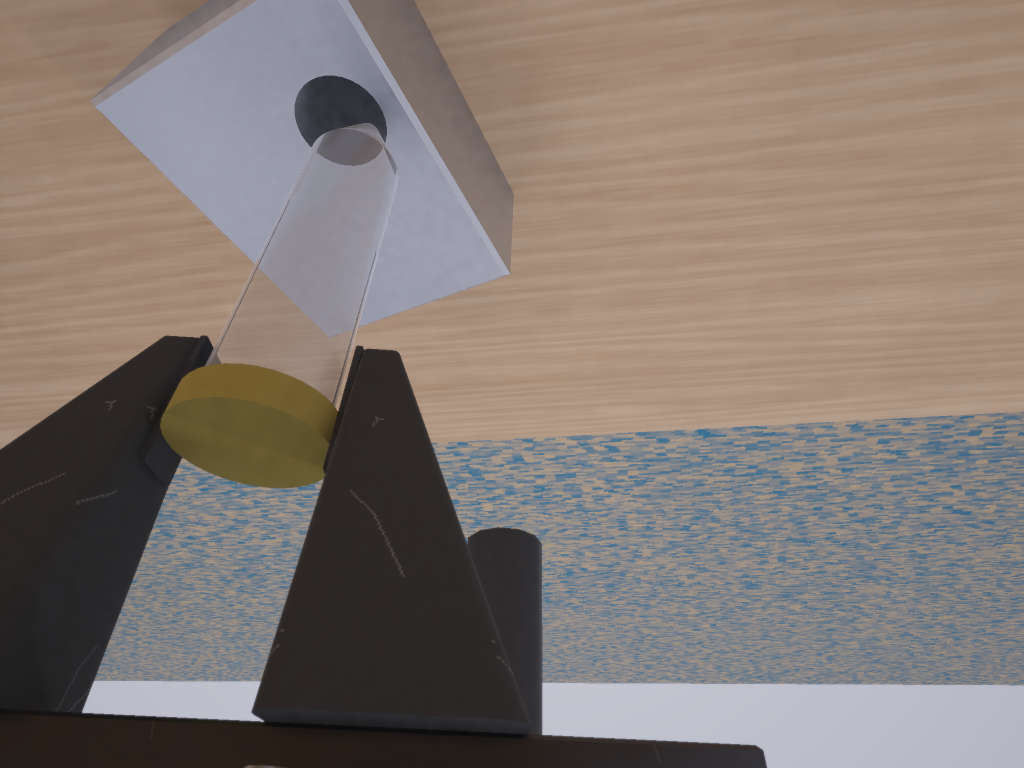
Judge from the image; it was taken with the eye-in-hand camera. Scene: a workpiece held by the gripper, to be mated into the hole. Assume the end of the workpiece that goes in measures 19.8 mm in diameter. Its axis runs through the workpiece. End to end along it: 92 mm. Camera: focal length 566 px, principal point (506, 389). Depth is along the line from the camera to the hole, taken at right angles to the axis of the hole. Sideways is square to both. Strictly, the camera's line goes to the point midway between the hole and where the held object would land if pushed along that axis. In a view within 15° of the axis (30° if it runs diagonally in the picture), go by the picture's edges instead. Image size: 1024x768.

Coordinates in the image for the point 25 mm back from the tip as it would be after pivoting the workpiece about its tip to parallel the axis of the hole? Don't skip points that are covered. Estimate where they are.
(347, 189)
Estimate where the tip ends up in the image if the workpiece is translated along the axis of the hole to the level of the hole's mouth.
(371, 126)
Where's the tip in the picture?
(368, 132)
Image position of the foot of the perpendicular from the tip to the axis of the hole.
(338, 129)
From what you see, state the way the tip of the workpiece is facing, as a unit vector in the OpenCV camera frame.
[0.03, -0.78, 0.63]
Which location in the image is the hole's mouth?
(341, 123)
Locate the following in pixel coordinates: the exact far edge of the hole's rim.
(327, 159)
